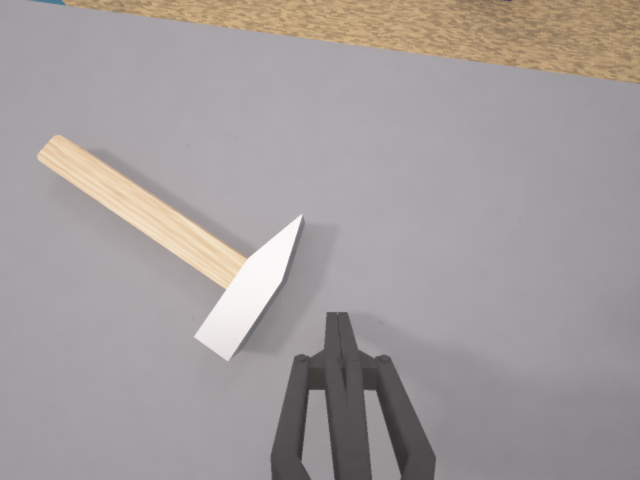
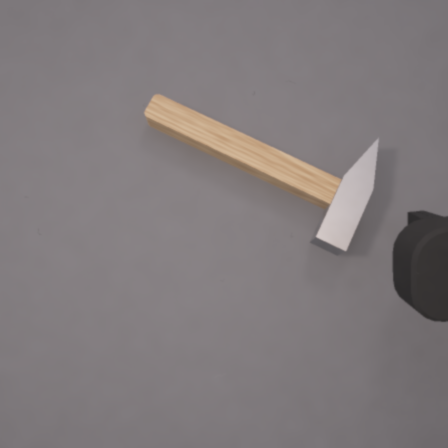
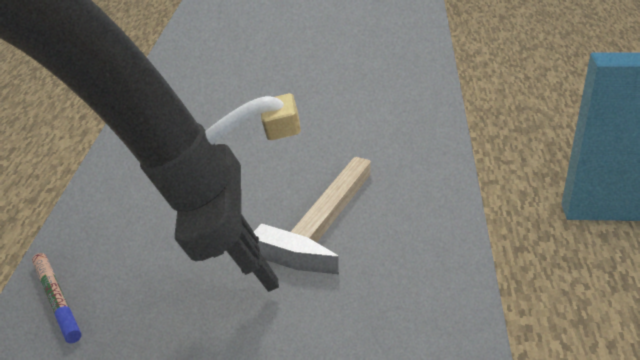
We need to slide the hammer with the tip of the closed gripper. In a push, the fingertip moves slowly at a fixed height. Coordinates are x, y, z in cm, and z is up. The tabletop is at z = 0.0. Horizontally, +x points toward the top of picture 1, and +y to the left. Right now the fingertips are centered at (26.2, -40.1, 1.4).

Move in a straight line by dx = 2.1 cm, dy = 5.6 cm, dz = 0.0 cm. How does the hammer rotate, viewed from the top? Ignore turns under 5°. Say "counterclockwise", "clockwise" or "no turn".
no turn

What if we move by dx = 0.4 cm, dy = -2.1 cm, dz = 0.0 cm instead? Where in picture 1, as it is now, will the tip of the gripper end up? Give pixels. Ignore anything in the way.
(367, 314)

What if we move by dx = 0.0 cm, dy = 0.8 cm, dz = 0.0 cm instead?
(324, 320)

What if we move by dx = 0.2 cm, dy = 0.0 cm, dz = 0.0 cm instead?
(337, 317)
